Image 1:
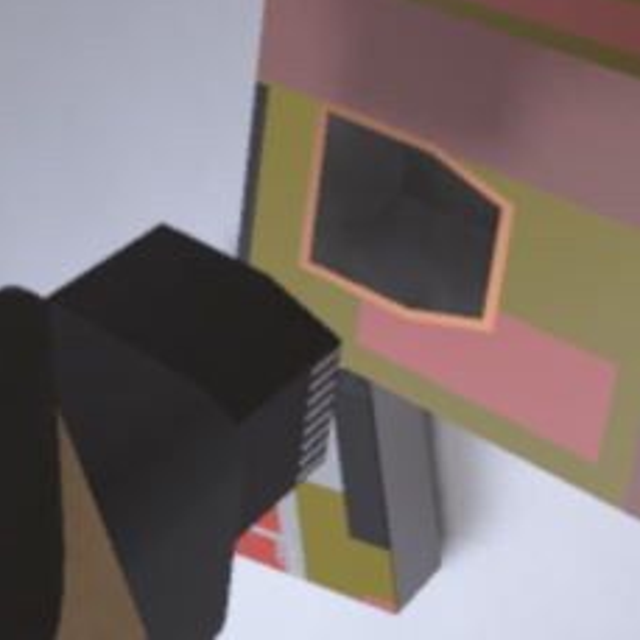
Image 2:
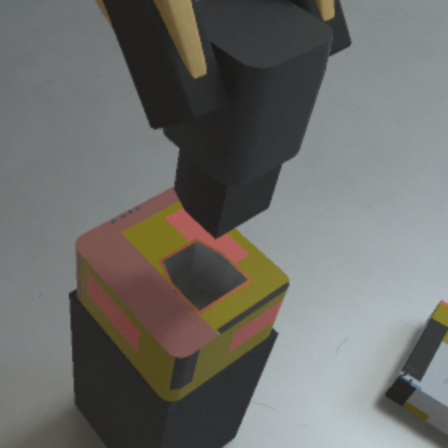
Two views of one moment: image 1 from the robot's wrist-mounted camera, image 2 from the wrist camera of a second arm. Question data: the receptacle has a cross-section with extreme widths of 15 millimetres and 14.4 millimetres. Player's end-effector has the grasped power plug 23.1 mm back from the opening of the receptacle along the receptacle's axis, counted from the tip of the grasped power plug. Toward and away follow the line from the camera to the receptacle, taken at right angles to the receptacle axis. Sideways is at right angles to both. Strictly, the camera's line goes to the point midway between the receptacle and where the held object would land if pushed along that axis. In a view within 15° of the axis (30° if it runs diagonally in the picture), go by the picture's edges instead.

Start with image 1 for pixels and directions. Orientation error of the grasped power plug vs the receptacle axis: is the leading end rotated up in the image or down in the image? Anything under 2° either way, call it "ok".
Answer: ok
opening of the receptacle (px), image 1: (402, 224)
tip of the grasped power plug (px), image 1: (242, 348)
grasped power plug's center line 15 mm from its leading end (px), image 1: (113, 448)
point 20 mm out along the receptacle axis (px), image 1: (266, 330)
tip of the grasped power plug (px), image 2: (216, 201)
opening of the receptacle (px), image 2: (201, 272)
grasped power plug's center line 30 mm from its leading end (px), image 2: (244, 71)
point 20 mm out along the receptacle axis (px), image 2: (214, 212)
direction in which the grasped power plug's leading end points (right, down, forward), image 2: [-0.04, 0.65, 0.76]
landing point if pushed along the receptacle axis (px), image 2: (201, 272)
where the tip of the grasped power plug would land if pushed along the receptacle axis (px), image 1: (402, 224)
